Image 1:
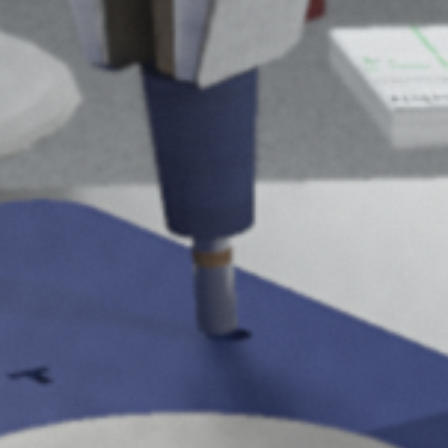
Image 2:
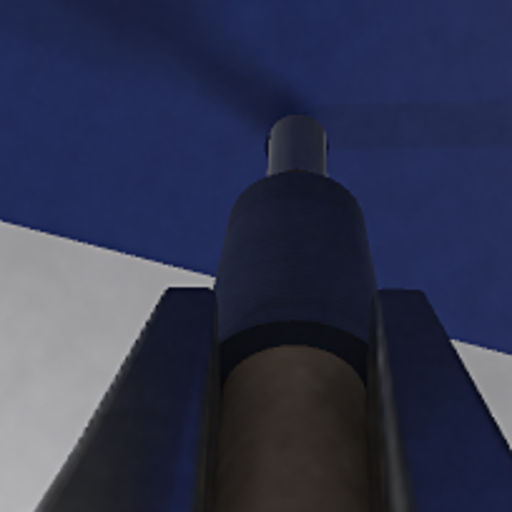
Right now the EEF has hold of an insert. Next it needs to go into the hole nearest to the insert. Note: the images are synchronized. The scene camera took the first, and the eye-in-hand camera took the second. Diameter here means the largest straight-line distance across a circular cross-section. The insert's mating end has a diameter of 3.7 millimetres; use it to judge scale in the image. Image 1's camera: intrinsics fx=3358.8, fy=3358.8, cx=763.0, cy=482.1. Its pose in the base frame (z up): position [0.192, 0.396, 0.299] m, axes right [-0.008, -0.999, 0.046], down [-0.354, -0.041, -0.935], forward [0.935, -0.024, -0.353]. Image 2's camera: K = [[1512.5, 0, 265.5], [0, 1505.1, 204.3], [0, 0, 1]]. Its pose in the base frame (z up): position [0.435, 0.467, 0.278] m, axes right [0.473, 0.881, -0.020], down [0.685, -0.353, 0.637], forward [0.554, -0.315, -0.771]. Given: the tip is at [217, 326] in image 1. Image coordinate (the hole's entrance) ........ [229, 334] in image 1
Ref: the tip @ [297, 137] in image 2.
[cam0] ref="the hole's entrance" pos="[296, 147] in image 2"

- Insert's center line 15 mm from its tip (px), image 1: [206, 173]
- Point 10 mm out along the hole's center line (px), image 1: [228, 231]
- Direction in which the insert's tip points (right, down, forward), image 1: [-0.01, 0.90, 0.43]
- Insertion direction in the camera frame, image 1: [-0.05, 0.93, 0.35]
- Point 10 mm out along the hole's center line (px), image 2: [295, 247]
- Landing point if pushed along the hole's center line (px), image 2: [297, 126]
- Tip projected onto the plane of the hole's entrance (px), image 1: [217, 339]

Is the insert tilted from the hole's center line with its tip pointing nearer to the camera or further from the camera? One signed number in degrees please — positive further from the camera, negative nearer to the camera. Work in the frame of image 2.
+5.4

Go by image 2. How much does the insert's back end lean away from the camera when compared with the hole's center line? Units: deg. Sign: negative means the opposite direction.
-5.4

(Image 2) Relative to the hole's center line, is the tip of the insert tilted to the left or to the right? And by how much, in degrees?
Right, 0.2°

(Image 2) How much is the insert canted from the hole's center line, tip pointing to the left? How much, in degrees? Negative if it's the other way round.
-0.2

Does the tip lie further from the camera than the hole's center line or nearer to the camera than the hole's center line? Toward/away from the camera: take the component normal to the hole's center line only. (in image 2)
Nearer

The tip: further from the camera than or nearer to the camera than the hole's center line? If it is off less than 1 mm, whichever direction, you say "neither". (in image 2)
Nearer
